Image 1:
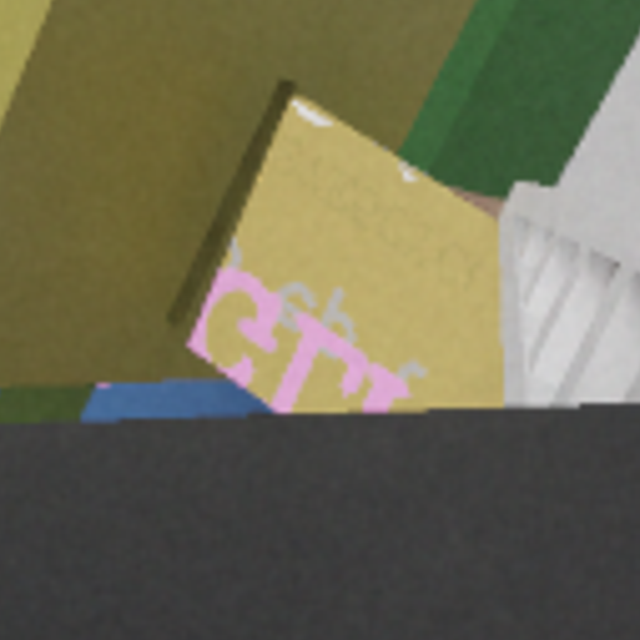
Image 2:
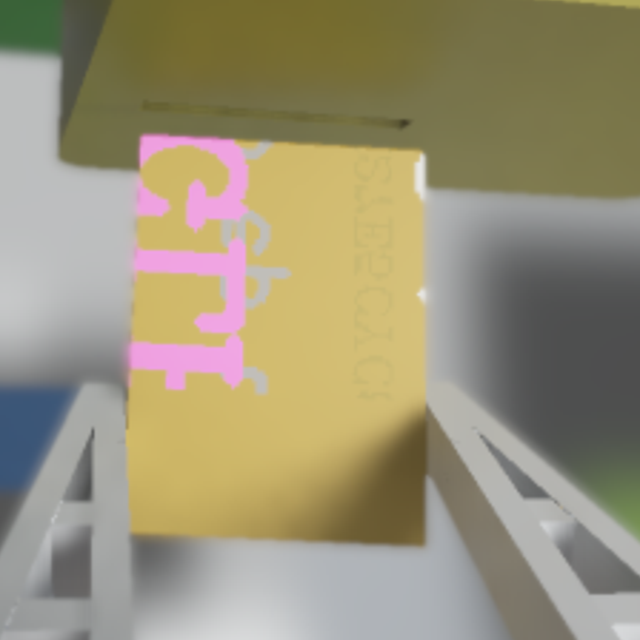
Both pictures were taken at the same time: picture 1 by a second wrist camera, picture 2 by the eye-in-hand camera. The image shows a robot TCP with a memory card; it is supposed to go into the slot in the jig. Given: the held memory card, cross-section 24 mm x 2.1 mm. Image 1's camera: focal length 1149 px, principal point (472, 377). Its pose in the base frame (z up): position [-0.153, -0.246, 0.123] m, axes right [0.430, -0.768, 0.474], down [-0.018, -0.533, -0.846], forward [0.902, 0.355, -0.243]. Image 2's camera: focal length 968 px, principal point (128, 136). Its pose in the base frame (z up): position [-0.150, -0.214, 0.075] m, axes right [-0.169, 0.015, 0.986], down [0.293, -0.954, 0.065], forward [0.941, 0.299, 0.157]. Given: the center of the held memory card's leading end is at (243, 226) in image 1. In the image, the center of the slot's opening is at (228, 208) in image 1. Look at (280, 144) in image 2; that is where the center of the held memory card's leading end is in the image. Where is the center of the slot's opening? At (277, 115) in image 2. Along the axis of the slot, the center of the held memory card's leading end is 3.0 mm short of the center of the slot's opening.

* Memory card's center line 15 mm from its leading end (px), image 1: (380, 320)
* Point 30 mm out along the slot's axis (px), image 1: (496, 395)
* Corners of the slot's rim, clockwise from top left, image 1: (281, 77), (298, 84), (179, 329), (161, 329)
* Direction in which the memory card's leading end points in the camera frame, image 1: [-0.80, -0.54, 0.26]
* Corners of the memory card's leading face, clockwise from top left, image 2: (141, 133), (423, 149), (415, 154), (140, 138)
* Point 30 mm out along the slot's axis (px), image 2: (289, 475)
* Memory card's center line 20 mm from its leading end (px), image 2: (275, 383)
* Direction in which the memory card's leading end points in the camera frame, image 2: [0.05, -0.98, 0.20]
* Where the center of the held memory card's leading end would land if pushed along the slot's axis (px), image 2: (279, 111)
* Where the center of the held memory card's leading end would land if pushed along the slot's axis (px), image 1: (219, 209)
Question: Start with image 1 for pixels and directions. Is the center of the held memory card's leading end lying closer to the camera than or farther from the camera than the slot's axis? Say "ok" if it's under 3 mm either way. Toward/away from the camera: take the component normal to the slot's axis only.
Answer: ok
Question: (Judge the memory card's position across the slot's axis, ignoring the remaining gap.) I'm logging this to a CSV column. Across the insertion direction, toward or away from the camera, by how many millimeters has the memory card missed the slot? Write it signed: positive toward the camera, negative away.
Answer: 1.0
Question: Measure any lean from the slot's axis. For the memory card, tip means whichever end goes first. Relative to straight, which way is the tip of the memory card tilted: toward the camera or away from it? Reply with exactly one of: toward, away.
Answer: toward
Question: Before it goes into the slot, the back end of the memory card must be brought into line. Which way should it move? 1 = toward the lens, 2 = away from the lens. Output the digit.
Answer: 1
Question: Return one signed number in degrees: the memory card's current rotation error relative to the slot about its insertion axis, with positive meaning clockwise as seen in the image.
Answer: -8
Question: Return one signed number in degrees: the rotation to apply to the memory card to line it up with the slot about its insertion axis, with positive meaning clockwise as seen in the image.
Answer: 8
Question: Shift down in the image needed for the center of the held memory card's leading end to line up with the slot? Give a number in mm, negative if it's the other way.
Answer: -0.5
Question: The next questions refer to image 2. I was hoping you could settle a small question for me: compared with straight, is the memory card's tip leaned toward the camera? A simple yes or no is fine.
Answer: Yes
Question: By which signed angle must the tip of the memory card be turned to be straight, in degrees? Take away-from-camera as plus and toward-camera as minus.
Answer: +5°
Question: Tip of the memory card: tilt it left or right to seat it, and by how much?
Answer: Left by 3°
